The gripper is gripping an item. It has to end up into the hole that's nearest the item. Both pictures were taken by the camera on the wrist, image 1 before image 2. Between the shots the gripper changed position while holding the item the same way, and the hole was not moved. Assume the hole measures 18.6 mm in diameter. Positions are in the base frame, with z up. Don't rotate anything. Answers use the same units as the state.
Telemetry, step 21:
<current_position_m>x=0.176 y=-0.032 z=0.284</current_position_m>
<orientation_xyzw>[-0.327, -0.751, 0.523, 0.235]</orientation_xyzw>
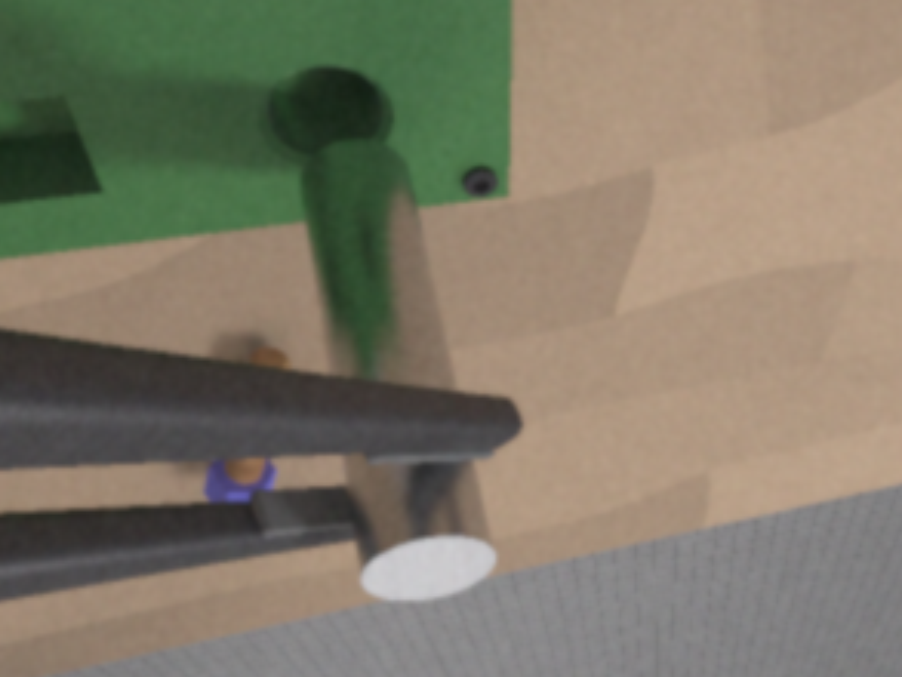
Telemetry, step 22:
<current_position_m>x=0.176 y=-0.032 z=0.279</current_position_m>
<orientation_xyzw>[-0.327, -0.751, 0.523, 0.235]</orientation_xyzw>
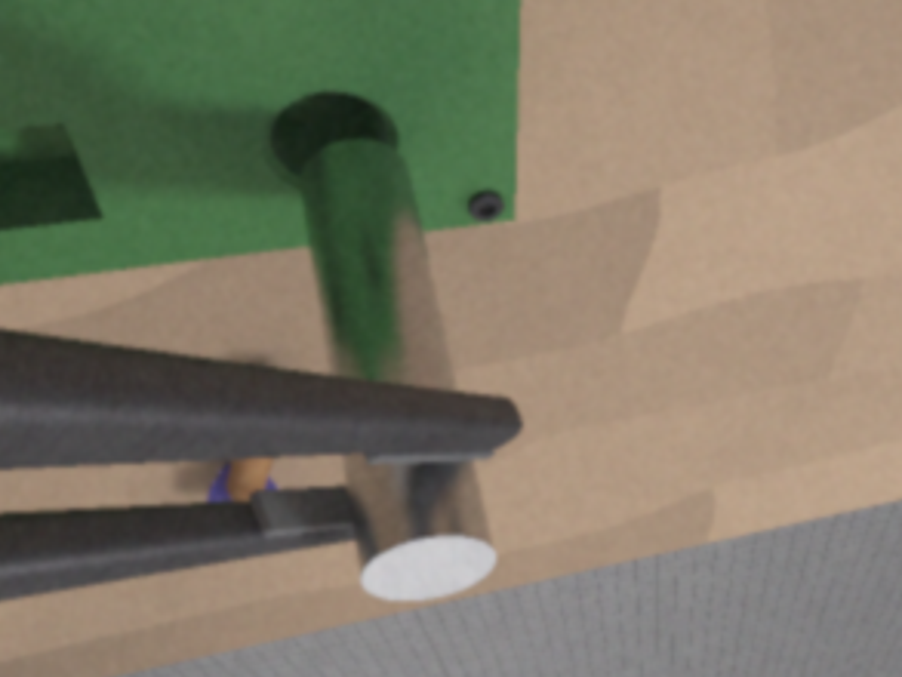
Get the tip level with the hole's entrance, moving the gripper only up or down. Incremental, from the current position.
x=0.000 y=0.000 z=-0.005
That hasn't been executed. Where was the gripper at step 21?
x=0.176 y=-0.032 z=0.284
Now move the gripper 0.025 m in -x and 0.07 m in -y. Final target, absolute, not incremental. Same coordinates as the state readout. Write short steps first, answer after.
Now at x=0.176 y=-0.032 z=0.279
Move by x=-0.025 y=-0.070 z=0.000
x: 0.176 - 0.025 = 0.151
y: -0.032 - 0.070 = -0.102
z: 0.279 + 0.000 = 0.279
Answer: x=0.151 y=-0.102 z=0.279
